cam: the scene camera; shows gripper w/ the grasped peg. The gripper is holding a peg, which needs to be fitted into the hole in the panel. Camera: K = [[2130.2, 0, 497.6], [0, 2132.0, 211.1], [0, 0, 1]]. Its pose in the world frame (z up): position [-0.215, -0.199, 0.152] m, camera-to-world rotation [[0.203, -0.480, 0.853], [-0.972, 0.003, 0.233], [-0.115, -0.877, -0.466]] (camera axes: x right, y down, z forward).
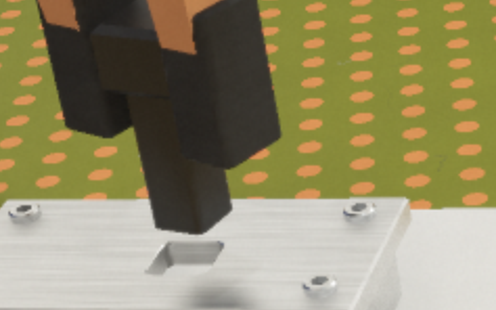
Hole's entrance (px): x=184, y=257
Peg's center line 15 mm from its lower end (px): x=173, y=116
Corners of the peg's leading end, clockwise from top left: x=151, y=228, x=186, y=199, x=236, y=207, x=202, y=236
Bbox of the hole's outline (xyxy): [143, 241, 226, 274]
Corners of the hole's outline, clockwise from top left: x=165, y=241, x=226, y=241, x=205, y=274, x=143, y=274
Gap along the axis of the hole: 7 mm
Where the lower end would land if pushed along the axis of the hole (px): x=203, y=261

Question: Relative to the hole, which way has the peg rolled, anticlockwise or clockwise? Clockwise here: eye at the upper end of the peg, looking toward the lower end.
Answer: Clockwise

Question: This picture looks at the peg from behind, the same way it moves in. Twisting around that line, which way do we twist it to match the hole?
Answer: Counterclockwise.

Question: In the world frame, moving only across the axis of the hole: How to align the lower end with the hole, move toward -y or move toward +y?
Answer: +y

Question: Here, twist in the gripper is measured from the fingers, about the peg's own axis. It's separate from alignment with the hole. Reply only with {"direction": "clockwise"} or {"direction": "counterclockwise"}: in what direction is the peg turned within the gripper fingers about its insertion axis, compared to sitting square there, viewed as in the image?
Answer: {"direction": "counterclockwise"}

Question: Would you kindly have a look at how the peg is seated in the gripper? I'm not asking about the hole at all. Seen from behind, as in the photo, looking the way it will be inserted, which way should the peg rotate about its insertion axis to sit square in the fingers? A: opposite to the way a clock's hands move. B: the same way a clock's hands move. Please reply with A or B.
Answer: B

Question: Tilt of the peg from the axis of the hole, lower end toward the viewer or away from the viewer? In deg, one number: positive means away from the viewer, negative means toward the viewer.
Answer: 0

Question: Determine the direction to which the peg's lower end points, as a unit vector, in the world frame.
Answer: [0.00, 0.00, -1.00]

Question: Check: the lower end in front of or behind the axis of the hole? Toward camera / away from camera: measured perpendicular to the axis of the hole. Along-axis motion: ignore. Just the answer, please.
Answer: In front

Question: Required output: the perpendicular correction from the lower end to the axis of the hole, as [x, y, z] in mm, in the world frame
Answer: [1.0, 3.0, 0.0]

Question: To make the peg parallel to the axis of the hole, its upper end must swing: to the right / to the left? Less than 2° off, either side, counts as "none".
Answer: none
